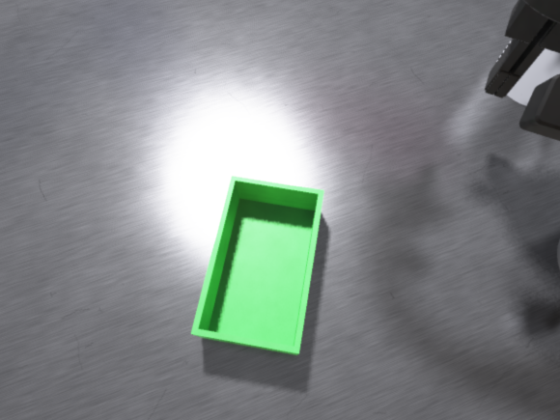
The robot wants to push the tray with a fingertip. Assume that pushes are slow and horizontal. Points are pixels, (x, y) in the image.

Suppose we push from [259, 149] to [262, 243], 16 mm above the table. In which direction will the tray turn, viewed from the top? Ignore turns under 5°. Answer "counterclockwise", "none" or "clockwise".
none

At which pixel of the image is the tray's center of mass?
[263, 265]

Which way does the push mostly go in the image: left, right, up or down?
down
